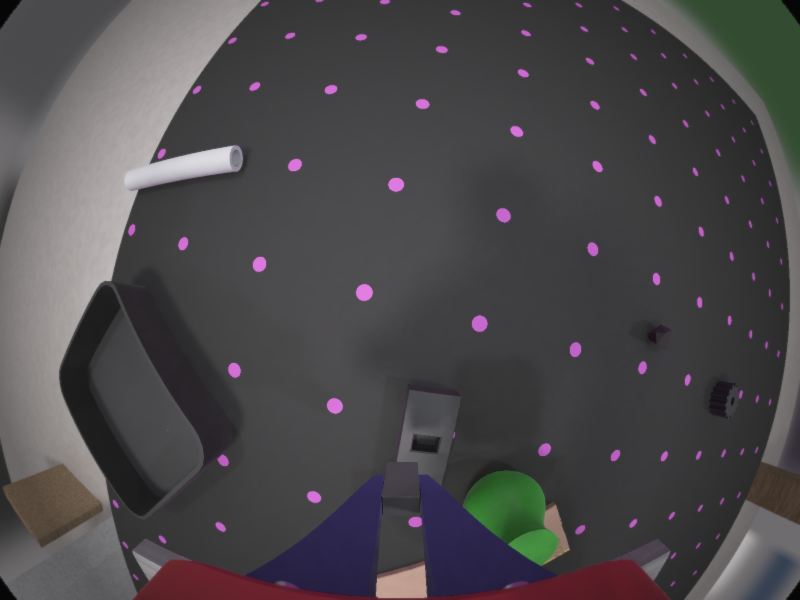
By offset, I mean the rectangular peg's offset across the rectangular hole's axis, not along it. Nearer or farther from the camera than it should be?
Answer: nearer
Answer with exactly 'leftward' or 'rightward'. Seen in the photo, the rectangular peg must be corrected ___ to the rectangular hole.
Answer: rightward
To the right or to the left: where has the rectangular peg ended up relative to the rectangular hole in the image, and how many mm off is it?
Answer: To the left, 11 mm
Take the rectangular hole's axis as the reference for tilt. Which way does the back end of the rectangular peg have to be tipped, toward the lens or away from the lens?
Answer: Away from the lens
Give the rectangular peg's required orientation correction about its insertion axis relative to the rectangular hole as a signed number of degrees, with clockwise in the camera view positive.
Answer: 9°
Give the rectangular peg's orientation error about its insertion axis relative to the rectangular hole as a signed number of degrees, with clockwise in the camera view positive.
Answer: -9°
